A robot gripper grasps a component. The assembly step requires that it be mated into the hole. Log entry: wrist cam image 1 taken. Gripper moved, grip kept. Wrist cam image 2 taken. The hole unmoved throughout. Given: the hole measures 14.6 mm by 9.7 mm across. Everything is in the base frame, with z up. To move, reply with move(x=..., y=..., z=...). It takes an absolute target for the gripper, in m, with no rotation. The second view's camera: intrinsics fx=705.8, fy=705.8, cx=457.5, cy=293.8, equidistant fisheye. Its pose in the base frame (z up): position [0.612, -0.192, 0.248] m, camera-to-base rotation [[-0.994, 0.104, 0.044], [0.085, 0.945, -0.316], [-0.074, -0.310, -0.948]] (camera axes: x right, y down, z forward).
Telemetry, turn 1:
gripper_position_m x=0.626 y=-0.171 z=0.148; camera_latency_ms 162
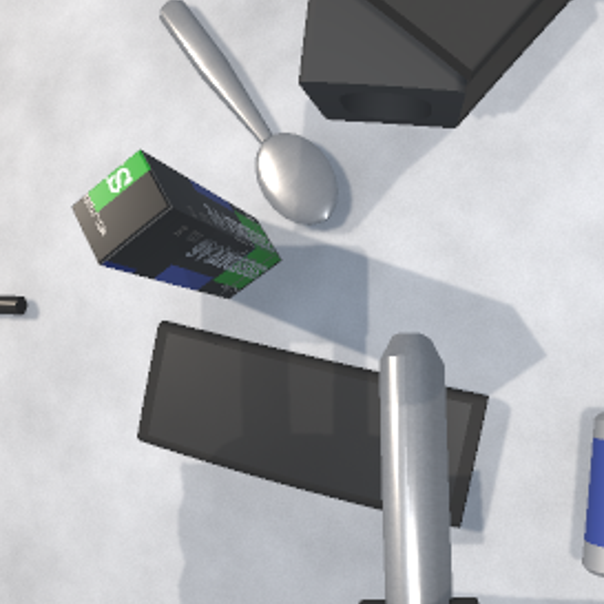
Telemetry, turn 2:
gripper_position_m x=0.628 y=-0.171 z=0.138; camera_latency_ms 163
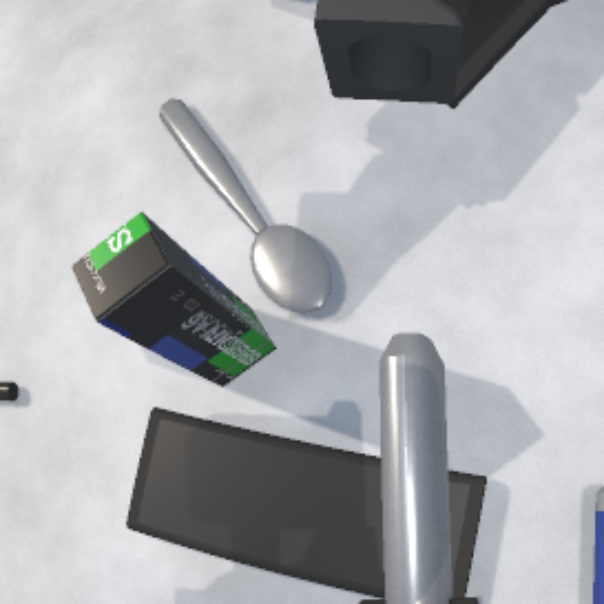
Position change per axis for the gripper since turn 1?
x=0.002 y=0.000 z=-0.010

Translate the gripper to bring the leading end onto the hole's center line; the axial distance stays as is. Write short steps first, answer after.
Now at x=0.628 y=-0.171 z=0.138
Move by x=0.000 y=0.006 z=0.034
x: 0.628 + 0.000 = 0.628
y: -0.171 + 0.006 = -0.165
z: 0.138 + 0.034 = 0.172
Answer: move(x=0.628, y=-0.165, z=0.172)

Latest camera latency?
163 ms
